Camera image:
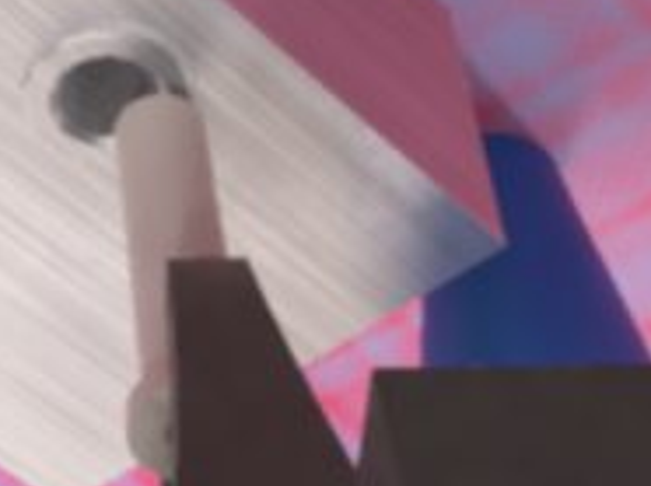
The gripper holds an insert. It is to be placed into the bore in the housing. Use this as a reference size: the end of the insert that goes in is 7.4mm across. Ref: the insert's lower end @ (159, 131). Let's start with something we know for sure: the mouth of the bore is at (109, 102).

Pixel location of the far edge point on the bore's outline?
(109, 142)

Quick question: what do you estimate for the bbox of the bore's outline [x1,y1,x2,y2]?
[57, 62, 160, 141]

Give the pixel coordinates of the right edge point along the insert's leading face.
(205, 129)

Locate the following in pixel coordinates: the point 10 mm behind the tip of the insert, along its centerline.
(170, 210)

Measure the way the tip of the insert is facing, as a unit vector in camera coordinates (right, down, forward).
[0.00, -0.58, 0.82]

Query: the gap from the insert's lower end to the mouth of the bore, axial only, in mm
3.5 mm

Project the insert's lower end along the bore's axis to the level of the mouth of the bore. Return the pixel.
(159, 103)

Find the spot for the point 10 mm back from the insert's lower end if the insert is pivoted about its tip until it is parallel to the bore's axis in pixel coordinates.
(160, 215)

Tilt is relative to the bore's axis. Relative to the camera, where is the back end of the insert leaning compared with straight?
Toward the camera

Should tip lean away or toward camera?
toward
